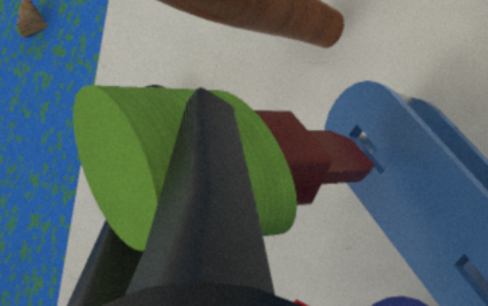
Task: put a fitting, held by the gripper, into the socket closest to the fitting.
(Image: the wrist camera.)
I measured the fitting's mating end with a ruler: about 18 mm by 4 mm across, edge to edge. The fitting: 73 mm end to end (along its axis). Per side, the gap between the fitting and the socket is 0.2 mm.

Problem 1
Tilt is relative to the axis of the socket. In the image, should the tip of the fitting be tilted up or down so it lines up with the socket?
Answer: down
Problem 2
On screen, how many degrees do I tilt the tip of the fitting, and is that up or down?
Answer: 12.3°, down
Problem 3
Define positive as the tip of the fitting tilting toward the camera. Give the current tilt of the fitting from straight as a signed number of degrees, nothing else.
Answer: 3.6
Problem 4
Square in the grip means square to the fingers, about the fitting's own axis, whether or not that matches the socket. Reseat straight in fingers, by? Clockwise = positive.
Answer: +9.1°
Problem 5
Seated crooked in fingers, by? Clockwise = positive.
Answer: -9.1°
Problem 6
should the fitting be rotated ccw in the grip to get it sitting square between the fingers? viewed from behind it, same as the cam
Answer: no
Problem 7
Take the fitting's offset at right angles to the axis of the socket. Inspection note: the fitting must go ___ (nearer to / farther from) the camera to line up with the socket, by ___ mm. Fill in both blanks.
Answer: Farther from, 4.7 mm
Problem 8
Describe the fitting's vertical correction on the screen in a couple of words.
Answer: Move it up
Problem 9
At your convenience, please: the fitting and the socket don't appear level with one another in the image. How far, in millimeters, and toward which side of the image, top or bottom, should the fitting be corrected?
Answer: Toward the top, 2.3 mm
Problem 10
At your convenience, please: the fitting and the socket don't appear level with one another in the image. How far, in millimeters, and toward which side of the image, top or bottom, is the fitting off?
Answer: Toward the bottom, 2.3 mm
